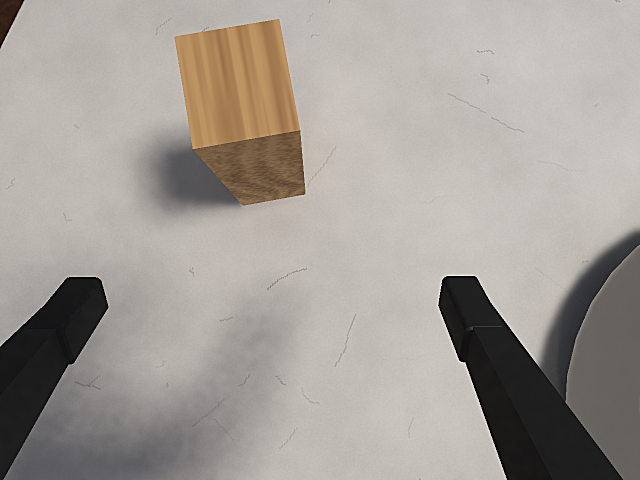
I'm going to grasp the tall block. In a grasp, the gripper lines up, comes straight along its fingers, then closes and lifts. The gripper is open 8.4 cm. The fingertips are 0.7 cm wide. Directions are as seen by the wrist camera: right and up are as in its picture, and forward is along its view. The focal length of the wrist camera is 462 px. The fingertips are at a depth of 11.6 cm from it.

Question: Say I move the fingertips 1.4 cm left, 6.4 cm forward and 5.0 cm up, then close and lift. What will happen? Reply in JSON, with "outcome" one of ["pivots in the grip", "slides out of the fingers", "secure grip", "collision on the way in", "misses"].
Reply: {"outcome": "secure grip"}

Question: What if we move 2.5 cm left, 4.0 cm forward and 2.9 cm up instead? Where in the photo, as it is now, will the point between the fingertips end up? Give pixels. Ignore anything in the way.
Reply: [210, 193]

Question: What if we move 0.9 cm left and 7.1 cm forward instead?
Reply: [268, 272]

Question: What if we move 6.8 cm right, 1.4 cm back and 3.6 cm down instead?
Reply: [574, 460]

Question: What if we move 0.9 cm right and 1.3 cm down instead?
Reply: [310, 344]
